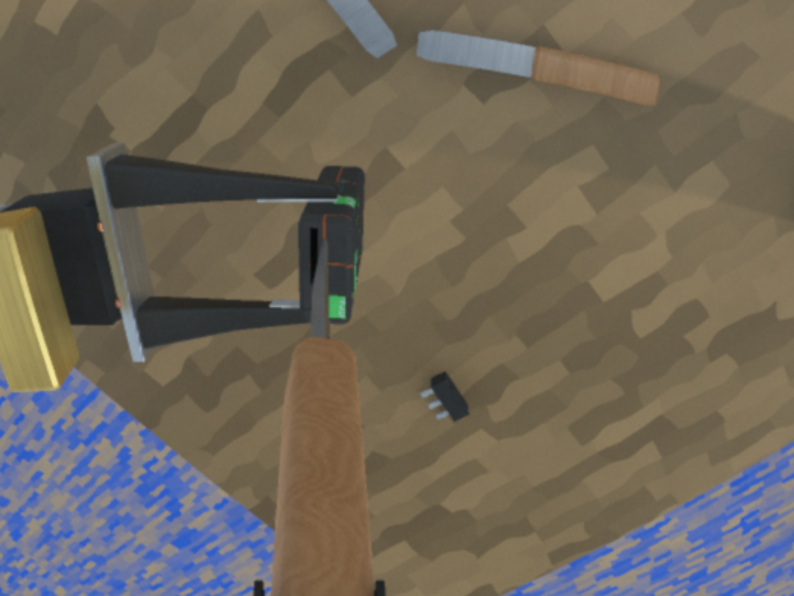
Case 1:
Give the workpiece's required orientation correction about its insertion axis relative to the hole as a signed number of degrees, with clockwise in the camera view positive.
-11°

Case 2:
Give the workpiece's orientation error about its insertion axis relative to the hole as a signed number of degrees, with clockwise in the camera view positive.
11°

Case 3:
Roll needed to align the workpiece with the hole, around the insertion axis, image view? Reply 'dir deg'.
ccw 11

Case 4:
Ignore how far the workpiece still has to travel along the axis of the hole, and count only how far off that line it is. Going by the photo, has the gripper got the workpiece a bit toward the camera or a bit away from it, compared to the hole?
A bit toward the camera, 4.5 mm.

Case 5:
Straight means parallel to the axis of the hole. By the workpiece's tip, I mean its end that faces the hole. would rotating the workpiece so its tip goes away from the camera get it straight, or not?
no

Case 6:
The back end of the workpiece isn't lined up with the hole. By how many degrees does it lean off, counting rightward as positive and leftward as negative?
+6°

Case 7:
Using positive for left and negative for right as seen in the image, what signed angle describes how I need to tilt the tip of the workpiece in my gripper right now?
-6°

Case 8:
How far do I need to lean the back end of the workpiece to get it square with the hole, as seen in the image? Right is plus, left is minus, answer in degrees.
-6°

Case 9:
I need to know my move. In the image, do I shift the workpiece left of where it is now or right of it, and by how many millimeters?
Left of it, 2.0 mm

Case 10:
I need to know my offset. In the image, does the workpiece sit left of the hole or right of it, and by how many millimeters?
Right of it, 2.0 mm
